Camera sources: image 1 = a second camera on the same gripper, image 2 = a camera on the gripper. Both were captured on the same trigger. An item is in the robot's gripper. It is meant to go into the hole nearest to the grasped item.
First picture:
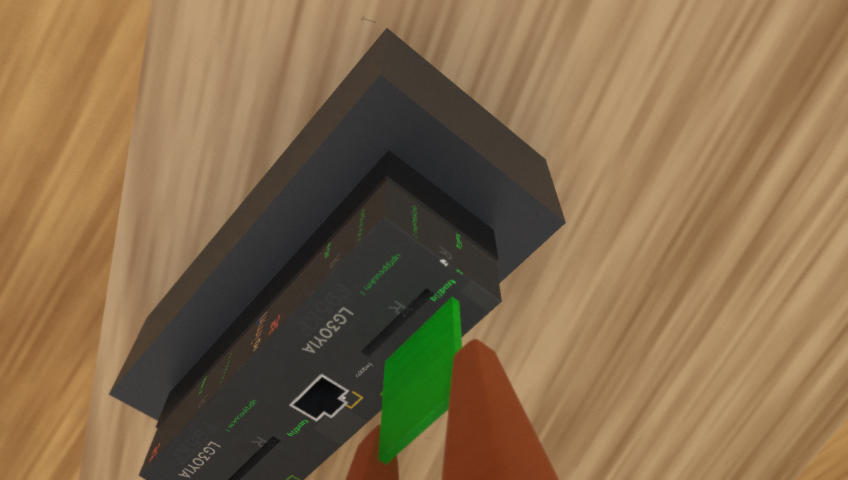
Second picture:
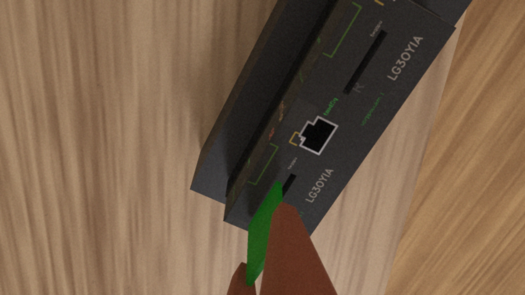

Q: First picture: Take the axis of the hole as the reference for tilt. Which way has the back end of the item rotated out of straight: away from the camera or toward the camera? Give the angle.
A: Toward the camera, 2.2°
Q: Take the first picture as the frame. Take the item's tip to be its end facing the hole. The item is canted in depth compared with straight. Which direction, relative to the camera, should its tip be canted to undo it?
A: Toward the camera
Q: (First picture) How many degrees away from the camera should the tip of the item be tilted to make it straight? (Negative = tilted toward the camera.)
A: -2.2°
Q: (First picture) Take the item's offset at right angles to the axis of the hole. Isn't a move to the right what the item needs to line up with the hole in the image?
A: No
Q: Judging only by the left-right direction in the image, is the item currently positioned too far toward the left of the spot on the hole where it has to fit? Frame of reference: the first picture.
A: No
